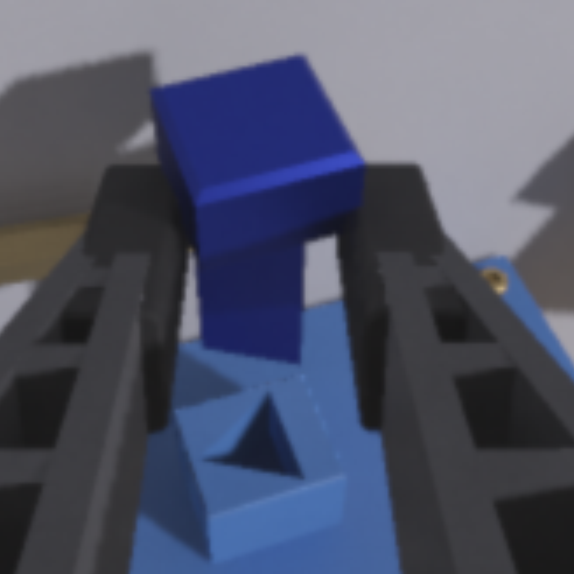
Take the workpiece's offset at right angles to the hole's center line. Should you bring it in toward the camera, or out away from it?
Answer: In toward the camera

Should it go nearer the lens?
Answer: Yes
